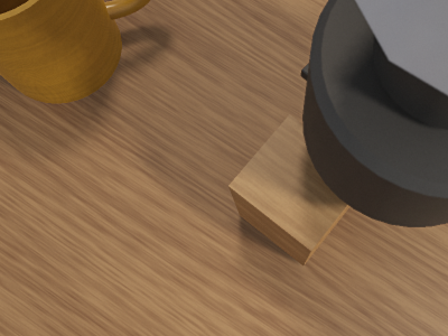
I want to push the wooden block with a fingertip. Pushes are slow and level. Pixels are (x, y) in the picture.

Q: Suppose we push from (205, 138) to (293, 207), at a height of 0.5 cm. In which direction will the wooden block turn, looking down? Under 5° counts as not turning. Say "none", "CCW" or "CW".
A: none
